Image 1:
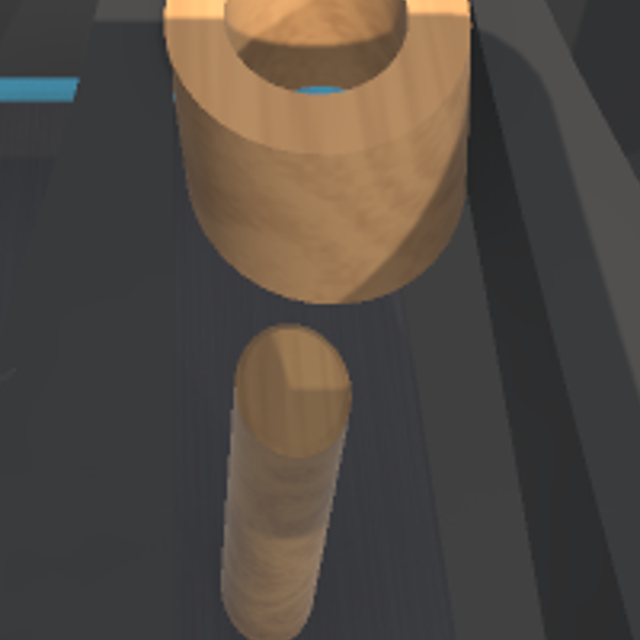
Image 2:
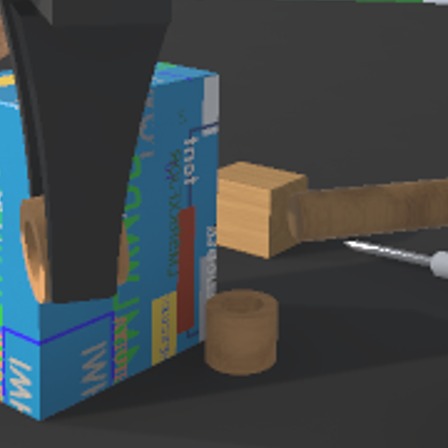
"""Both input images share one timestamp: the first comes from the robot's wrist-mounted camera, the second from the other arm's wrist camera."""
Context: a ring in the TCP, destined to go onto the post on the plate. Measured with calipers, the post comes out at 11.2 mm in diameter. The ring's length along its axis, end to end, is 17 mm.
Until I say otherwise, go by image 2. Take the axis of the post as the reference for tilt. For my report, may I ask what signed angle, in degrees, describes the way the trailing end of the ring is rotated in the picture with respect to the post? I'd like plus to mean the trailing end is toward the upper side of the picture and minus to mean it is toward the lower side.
-7°

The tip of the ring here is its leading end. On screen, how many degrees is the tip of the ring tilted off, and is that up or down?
7°, up

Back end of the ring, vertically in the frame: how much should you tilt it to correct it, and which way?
7°, up

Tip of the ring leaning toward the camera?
No

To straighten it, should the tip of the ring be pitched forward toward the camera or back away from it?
The tip should be pitched forward toward the camera.

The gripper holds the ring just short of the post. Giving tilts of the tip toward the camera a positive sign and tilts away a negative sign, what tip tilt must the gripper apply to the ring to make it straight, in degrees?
+4°
